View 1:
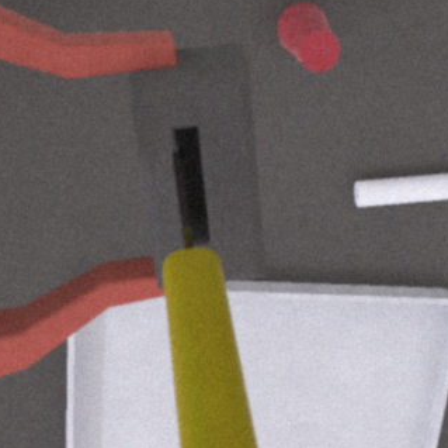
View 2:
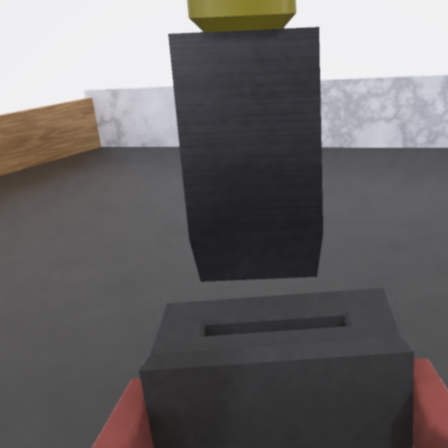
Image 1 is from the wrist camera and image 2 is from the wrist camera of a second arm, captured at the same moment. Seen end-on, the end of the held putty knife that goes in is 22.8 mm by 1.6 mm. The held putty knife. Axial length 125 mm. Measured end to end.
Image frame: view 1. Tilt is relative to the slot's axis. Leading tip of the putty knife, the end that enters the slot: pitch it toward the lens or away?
Away
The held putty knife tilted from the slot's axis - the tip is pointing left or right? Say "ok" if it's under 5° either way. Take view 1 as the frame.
ok
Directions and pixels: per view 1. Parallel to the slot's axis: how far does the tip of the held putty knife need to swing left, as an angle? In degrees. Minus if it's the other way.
-2.0
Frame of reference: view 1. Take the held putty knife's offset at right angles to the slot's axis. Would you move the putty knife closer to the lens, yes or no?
No
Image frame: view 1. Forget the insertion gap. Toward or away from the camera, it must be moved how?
Away from the camera
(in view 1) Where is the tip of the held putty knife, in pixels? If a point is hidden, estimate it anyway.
(180, 198)
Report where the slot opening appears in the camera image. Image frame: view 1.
(192, 188)
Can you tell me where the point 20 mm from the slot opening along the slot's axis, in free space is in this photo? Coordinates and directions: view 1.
(195, 223)
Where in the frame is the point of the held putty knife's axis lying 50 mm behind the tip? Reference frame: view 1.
(197, 311)
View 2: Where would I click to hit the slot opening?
(274, 323)
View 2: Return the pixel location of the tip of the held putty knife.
(258, 278)
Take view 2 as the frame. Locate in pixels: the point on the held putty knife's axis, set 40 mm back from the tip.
(243, 30)
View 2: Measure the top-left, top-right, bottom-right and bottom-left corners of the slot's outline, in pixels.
(204, 322), (344, 312), (347, 324), (202, 335)
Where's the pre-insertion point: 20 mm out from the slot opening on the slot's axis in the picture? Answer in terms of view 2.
(265, 219)
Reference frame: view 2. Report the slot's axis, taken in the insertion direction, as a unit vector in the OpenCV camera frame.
[0.07, 0.89, 0.45]
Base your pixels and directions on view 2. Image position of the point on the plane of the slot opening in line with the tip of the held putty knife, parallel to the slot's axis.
(263, 330)
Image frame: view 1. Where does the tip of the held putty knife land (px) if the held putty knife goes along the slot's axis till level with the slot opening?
(179, 180)
